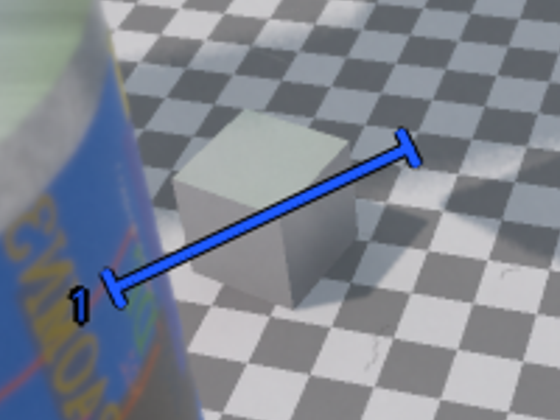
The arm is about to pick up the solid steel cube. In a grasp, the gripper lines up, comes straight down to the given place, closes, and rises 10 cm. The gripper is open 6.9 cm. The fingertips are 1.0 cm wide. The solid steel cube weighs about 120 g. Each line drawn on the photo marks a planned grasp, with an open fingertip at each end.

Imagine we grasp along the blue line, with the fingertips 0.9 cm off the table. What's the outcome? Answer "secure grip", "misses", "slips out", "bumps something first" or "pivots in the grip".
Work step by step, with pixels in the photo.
Open fingertips: (113, 288) and (408, 148)
Way in: clear.
The fingers overlap it by 1.6 cm from their tips.
Width at the pads: 3.1 cm
Once gripped, the pads press on it head-on.
Weight: about 120 g
Center of mass: (269, 208), 0.3 cm horizontally from the middle of where it's gripped
The pads can hold that.
Answer: secure grip
